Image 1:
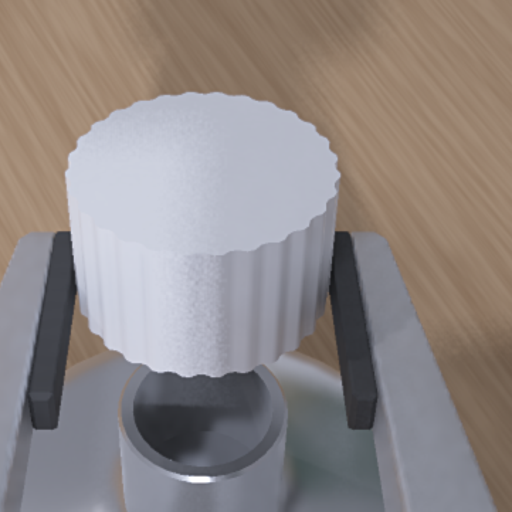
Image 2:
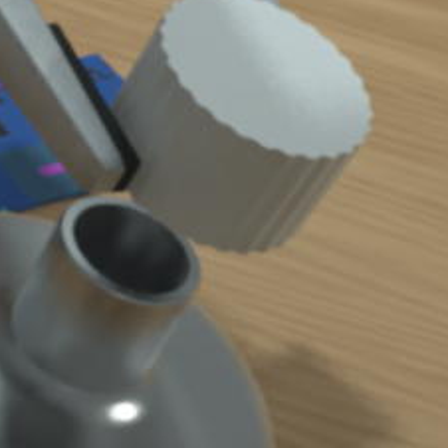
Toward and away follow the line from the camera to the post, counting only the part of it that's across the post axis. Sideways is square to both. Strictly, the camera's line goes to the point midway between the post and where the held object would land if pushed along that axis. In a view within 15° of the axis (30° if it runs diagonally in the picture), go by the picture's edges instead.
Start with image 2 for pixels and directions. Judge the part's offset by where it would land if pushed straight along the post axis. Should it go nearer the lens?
No

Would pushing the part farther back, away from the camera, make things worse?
No

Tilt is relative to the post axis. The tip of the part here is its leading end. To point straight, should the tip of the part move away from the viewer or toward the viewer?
toward

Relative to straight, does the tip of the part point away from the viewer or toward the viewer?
away

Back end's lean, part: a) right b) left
a

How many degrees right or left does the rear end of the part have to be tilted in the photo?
3° left.

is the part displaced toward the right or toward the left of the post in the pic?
toward the right

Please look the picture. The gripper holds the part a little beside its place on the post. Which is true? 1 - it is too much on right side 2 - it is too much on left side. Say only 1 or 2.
1

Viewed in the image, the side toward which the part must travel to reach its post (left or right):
Left
